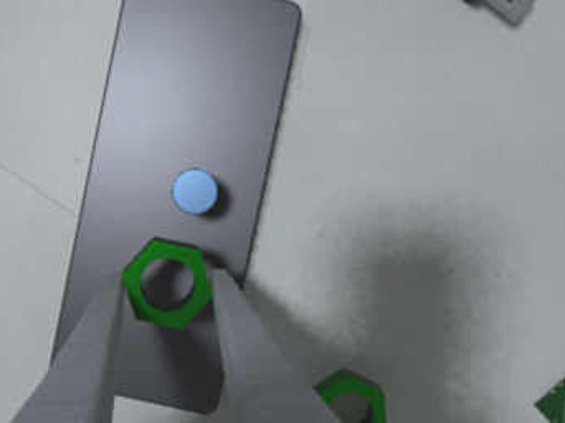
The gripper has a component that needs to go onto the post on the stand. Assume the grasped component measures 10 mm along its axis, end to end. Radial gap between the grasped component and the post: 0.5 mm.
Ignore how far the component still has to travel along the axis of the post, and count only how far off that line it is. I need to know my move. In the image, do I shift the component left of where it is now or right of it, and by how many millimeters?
Right of it, 6.7 mm

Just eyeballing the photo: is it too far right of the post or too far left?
It's too far left.

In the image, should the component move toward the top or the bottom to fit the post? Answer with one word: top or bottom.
top

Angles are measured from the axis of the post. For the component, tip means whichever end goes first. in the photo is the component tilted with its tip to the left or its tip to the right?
left

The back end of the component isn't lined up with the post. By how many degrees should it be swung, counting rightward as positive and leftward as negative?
-6.0°

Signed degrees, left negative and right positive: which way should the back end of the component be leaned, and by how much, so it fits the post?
-6.0°
